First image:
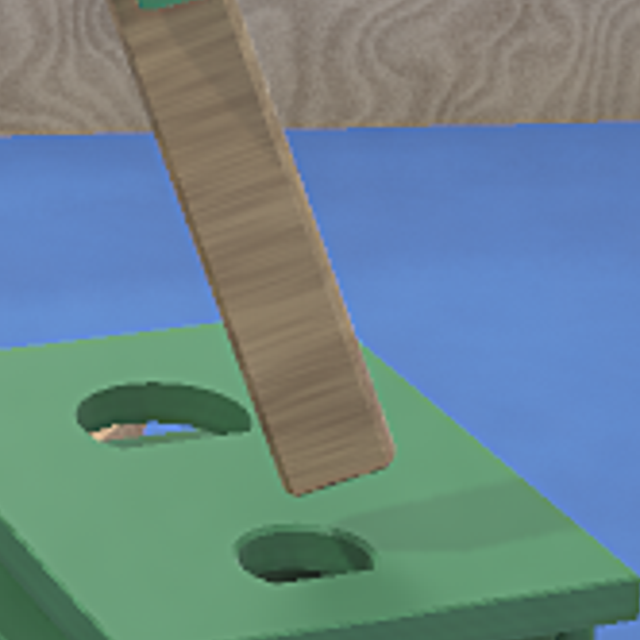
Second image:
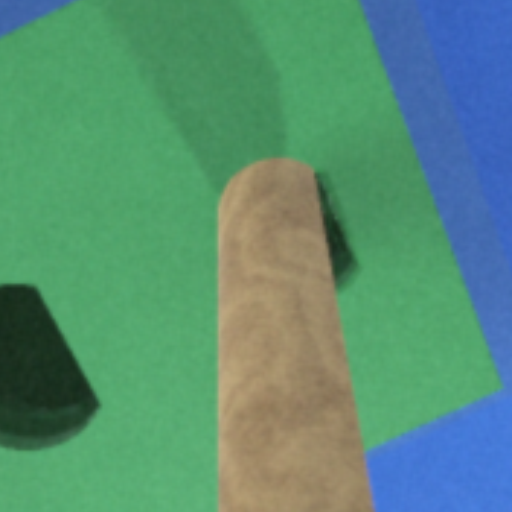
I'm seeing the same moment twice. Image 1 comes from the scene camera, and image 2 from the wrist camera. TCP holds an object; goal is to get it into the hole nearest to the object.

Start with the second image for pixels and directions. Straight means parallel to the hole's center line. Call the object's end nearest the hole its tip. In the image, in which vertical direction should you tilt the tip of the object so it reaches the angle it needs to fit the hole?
Down
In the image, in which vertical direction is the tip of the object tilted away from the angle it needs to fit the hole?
Up
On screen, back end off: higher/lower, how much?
Lower, 22°
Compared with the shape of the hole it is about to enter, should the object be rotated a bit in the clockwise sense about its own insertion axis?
No
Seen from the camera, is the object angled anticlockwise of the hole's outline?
No
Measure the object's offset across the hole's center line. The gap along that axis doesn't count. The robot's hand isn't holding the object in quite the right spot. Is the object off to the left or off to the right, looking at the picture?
It's off to the left.
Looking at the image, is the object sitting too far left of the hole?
Yes
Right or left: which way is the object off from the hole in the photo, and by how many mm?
Left, 5 mm
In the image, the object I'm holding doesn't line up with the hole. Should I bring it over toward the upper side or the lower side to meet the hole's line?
lower
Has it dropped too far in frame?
No
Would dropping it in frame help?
Yes
